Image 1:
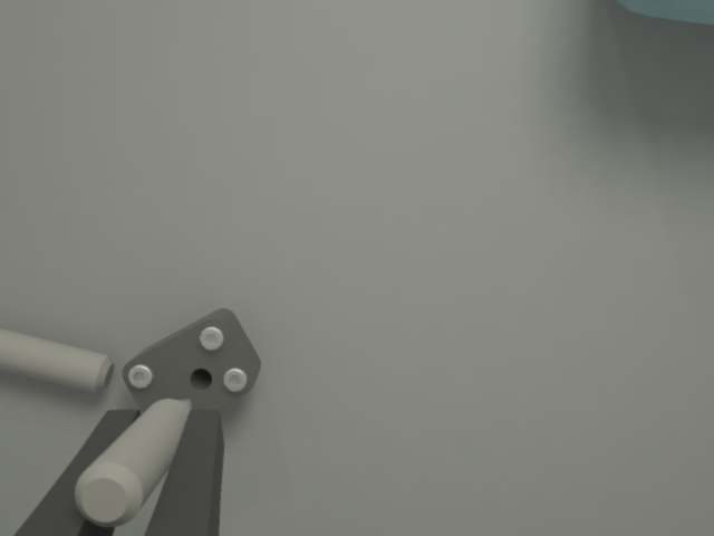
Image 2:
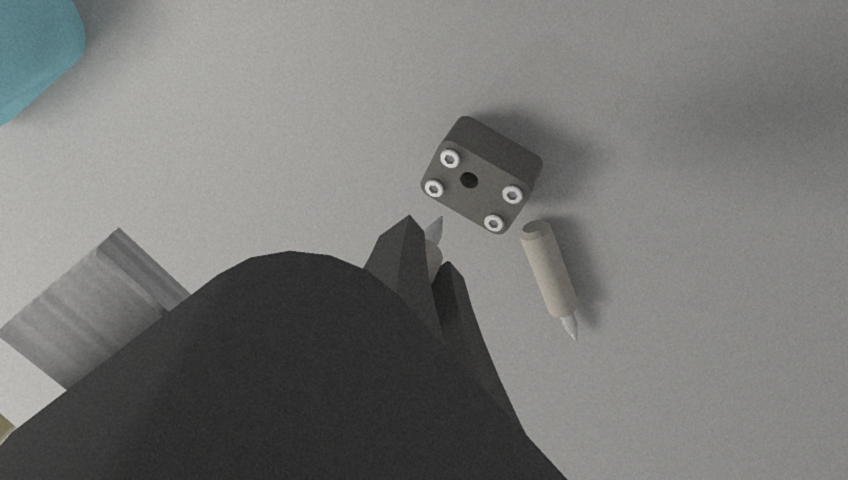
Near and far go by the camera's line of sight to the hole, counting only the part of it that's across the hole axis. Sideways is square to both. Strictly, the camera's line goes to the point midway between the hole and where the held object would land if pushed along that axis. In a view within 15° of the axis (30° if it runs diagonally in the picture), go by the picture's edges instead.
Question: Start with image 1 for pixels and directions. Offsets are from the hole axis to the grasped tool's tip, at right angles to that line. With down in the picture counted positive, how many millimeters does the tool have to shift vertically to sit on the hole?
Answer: 1 mm

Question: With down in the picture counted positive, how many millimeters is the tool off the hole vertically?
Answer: -1 mm

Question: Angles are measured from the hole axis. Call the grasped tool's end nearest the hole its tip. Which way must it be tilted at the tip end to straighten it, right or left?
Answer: left

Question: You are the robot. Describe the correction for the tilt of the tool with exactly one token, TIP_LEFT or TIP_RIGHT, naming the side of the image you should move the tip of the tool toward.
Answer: TIP_LEFT

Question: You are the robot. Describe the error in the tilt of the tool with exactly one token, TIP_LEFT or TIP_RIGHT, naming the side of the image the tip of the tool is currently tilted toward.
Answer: TIP_RIGHT

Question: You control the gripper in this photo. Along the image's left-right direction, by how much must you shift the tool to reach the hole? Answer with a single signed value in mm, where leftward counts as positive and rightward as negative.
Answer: +1 mm
